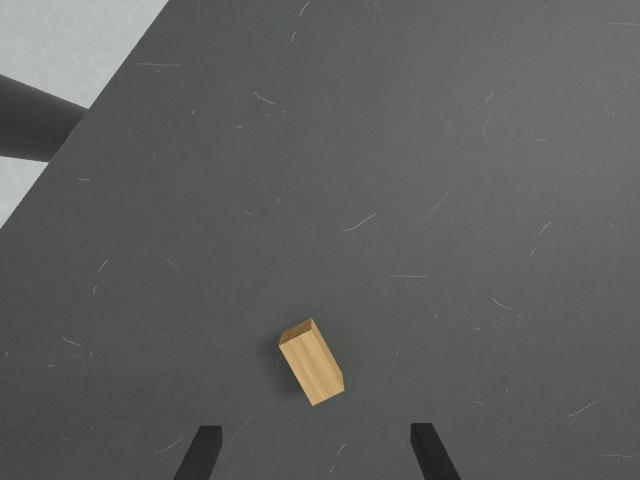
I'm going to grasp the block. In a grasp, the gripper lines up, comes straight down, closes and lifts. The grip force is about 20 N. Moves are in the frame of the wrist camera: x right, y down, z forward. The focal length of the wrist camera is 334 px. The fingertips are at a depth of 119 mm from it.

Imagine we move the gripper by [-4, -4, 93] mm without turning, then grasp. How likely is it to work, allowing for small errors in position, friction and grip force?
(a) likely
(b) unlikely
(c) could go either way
a
